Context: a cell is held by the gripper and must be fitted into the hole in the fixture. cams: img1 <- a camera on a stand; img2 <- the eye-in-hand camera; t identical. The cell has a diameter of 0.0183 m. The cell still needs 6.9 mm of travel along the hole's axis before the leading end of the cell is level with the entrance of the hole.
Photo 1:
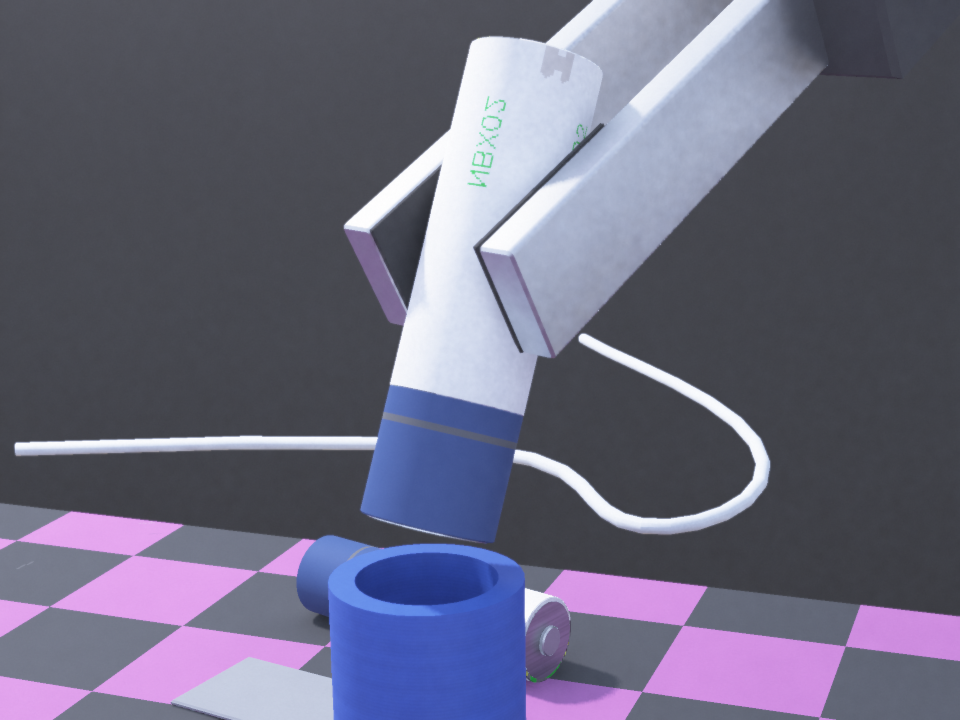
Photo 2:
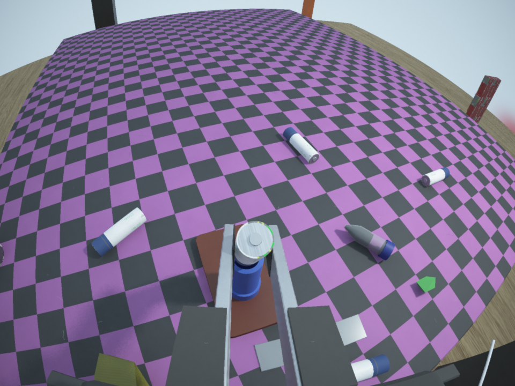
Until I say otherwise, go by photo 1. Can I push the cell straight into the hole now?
Not yet. Swing the cell's tail end 15° left and 16° closer to the camera, pivoting on its bottom. Then guide it straight in.
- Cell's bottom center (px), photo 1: (426, 528)
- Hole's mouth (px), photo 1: (426, 577)
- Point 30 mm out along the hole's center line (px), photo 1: (421, 359)
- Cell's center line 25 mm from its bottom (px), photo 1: (469, 345)
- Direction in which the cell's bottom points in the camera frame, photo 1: [-0.23, 0.97, -0.05]
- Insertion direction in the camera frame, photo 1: [0.02, 0.97, 0.23]
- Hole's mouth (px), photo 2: (246, 257)
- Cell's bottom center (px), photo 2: (246, 253)
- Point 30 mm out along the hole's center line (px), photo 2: (248, 236)
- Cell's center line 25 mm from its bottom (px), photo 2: (249, 249)
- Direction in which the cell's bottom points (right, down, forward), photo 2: [-0.11, 0.32, 0.94]
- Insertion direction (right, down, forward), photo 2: [-0.08, 0.65, 0.76]
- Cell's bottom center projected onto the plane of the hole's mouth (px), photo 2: (246, 257)
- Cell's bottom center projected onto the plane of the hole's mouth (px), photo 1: (428, 577)

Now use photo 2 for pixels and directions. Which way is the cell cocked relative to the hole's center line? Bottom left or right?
Left

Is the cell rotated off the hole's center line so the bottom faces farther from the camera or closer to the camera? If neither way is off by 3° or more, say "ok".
Farther
